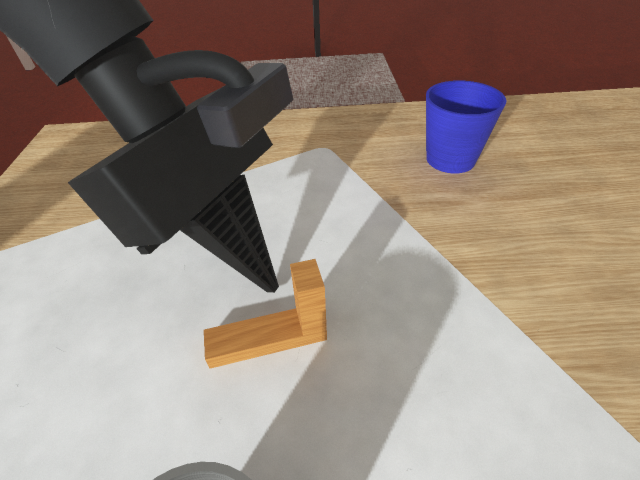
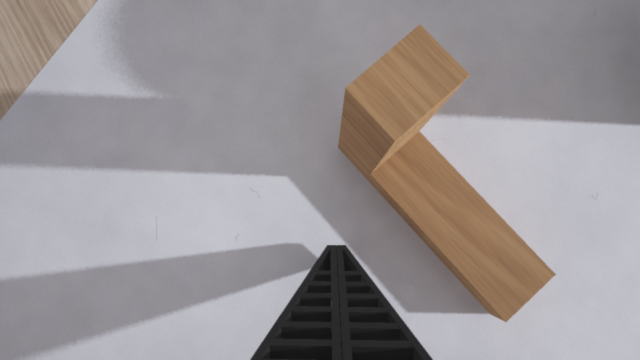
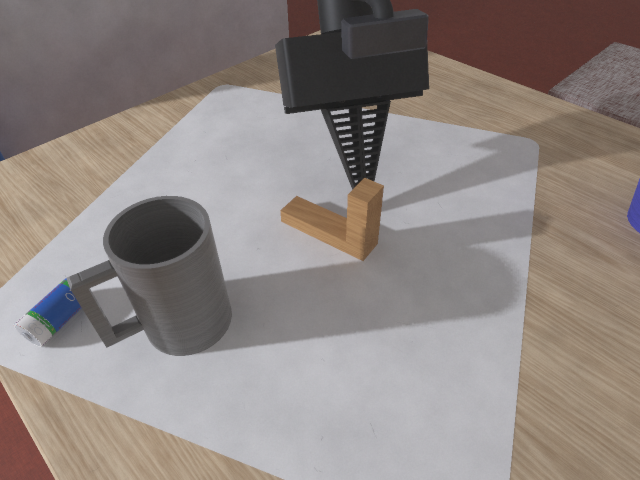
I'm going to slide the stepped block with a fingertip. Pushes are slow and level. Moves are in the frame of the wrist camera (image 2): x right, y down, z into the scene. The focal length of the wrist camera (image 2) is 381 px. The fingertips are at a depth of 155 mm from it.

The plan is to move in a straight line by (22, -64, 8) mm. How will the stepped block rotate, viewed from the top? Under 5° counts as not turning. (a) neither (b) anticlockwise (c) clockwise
c

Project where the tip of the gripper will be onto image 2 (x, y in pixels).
(385, 102)

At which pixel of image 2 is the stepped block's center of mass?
(420, 171)

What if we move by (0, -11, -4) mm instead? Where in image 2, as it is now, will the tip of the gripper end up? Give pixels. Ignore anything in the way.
(336, 229)

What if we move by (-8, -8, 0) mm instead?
(315, 235)

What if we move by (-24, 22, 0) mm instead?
(278, 310)

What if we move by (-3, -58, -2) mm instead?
(328, 110)
